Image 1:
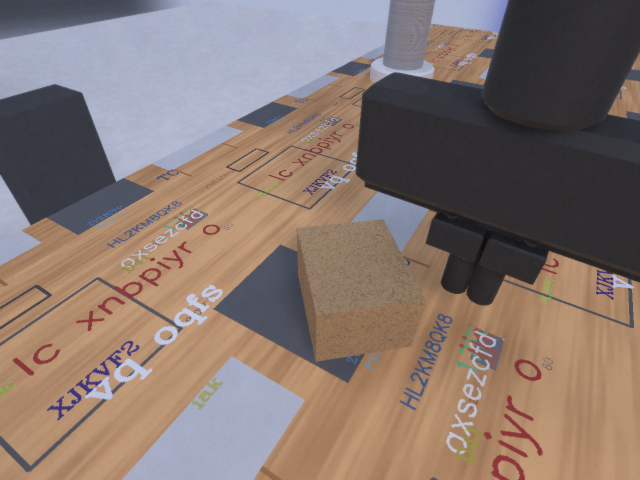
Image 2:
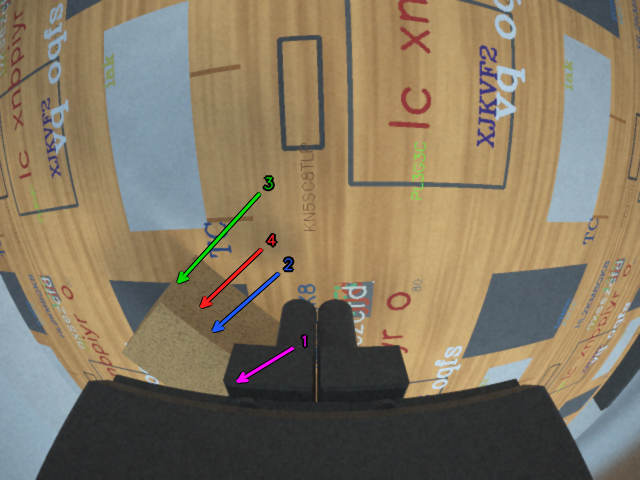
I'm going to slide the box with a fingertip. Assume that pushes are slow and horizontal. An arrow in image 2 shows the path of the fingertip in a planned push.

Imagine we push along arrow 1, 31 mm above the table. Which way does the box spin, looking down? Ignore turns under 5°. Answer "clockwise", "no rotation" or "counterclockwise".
clockwise
